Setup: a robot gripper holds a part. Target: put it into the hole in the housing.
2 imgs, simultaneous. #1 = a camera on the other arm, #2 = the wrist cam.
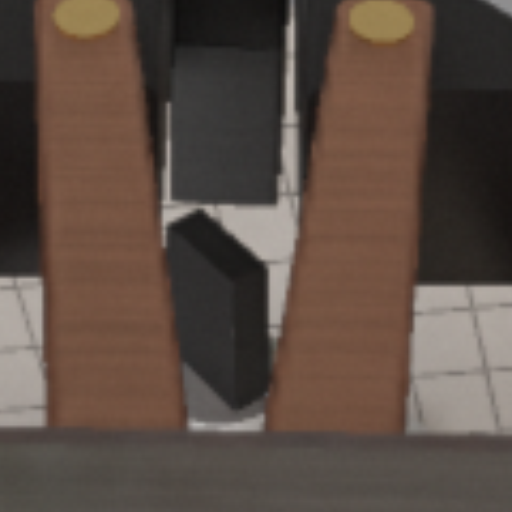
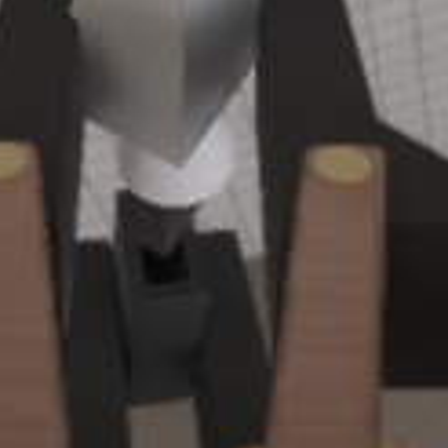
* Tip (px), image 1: [215, 243]
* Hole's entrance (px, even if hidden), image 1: [229, 149]
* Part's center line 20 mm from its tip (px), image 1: [221, 406]
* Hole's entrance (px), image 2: [160, 240]
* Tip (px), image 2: [174, 217]
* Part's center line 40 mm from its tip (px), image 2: [176, 30]
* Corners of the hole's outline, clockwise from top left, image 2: [131, 201], [174, 196], [189, 280], [145, 286]
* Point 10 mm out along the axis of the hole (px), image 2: [164, 202]
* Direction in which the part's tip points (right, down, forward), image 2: [0.00, 0.61, 0.80]
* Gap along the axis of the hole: 9 mm
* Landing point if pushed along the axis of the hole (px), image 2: [170, 252]
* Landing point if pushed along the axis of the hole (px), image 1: [217, 161]
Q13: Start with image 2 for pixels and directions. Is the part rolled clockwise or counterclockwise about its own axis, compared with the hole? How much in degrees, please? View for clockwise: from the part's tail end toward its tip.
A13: Clockwise, 40 degrees
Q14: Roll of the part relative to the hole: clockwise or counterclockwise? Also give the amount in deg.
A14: Clockwise, 40 degrees
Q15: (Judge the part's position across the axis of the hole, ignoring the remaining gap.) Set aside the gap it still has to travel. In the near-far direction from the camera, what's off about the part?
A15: It's too near the camera.
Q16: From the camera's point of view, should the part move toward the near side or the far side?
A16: Toward the far side.
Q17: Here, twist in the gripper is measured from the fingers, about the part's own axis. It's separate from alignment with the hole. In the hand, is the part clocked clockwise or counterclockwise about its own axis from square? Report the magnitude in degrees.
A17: Clockwise, 31 degrees
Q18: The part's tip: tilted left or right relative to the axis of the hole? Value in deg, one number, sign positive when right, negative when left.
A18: 3
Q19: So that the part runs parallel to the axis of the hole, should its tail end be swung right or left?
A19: Right
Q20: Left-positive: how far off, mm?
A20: -1 mm
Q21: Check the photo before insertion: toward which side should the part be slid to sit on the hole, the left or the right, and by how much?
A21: The left, 1 mm
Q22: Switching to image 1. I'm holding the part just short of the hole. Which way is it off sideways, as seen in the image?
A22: Left.
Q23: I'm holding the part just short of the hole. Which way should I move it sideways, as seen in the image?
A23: Right.
